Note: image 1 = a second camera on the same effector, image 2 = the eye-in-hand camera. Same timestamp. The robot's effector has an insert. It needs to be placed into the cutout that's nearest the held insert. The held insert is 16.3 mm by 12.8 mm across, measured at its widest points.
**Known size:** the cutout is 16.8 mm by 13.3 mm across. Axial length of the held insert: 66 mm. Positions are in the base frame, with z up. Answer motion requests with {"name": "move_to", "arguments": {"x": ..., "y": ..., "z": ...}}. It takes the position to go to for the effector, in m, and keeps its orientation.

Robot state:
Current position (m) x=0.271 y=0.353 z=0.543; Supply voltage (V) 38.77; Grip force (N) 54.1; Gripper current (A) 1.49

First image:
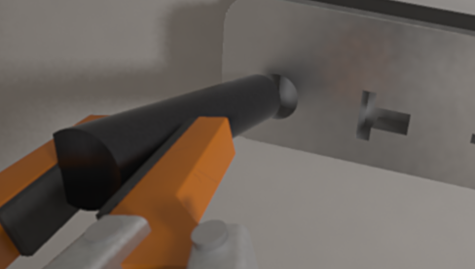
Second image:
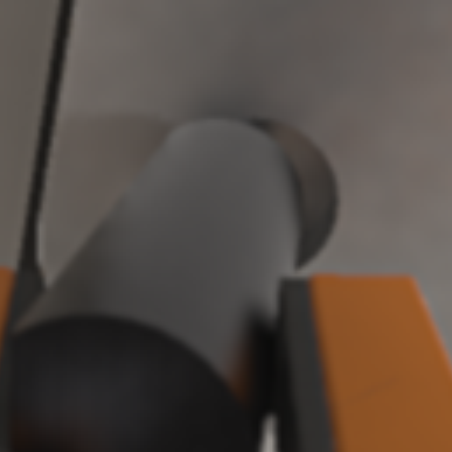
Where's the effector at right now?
x=0.271 y=0.353 z=0.543
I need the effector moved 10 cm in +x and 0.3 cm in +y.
{"name": "move_to", "arguments": {"x": 0.371, "y": 0.356, "z": 0.543}}
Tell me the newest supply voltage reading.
38.77 V
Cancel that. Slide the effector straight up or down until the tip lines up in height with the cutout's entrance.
{"name": "move_to", "arguments": {"x": 0.271, "y": 0.353, "z": 0.536}}
